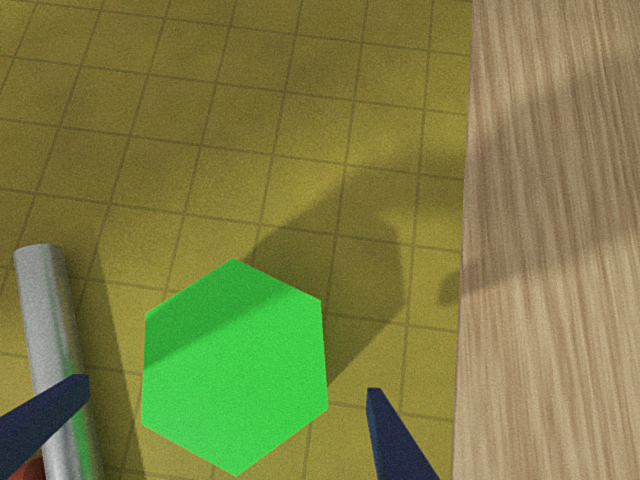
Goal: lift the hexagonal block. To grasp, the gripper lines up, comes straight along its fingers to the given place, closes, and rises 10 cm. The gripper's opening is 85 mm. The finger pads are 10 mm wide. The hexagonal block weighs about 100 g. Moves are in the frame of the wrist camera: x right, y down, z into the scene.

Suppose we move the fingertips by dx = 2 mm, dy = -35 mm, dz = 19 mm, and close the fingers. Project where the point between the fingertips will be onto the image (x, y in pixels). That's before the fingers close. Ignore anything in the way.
(246, 272)

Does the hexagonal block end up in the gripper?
No.
